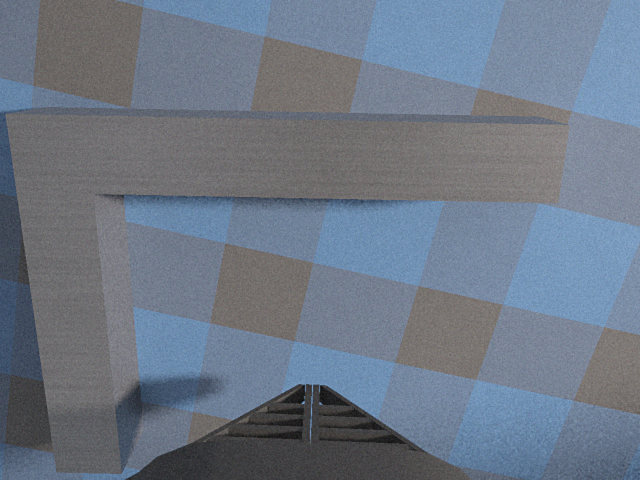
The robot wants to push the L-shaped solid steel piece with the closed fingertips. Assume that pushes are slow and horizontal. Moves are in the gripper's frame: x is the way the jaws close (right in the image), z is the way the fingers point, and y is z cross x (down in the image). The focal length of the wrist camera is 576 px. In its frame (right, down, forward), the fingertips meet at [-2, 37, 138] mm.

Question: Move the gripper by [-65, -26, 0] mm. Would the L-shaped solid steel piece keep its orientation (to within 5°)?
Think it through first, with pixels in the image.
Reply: The push goes from [312, 392] to [29, 280].
In the image, it goes mostly left.
The center of mass is at [207, 223]. Projected to the push's height, it's at [204, 228].
The push's line passes below the center of mass.
Pushing left, below the center of mass, turns it clockwise.
Answer: No

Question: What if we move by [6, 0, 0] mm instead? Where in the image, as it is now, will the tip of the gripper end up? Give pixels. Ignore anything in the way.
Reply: [335, 393]
